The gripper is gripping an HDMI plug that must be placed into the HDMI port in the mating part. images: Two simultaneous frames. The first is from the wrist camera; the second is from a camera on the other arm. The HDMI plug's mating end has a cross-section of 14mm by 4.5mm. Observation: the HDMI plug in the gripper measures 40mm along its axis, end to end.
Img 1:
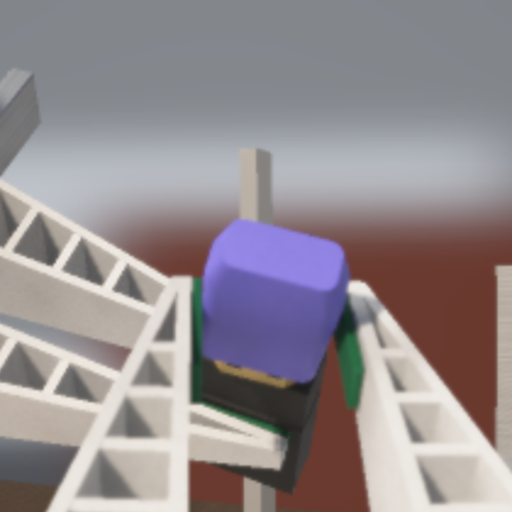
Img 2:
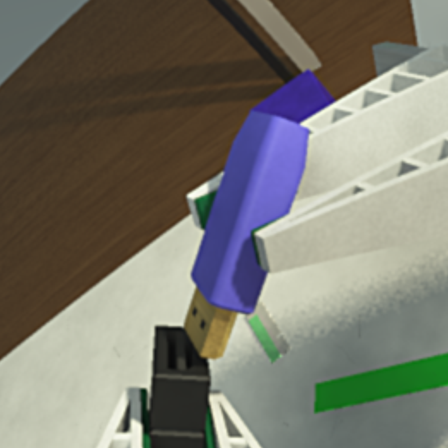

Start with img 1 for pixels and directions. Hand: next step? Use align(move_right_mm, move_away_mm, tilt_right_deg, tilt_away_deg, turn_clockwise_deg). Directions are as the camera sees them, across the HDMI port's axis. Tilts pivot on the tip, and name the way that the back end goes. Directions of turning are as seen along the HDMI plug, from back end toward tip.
align(0.7, 3.6, -3, 15, 9)
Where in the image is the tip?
[255, 366]
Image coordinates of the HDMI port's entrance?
[261, 351]
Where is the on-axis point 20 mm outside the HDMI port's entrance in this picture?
[268, 269]
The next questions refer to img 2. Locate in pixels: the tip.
[203, 343]
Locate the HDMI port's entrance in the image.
[181, 349]
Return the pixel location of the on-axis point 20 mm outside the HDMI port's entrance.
[191, 238]
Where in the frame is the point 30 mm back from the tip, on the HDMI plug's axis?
[260, 176]
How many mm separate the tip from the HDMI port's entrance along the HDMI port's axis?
1 mm
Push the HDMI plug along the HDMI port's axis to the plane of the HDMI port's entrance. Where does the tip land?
[202, 349]
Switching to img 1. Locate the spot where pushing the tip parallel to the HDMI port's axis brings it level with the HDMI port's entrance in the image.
[255, 370]
